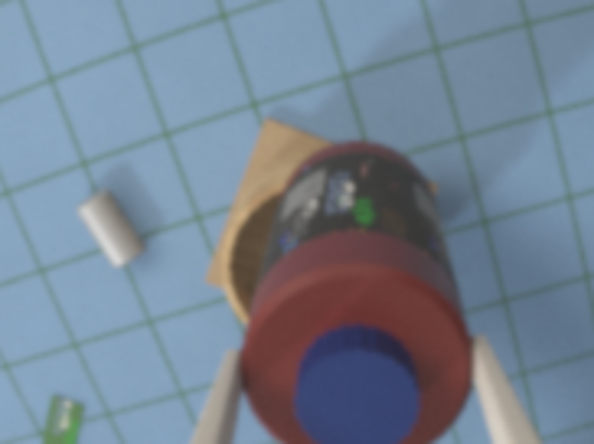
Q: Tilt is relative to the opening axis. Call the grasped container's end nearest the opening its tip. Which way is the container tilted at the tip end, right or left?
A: Right

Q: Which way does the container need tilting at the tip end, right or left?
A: Left

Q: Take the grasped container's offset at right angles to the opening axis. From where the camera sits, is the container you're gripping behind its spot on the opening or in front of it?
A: In front

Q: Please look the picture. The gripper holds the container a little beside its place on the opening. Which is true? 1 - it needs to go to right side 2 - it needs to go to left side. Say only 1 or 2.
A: 2
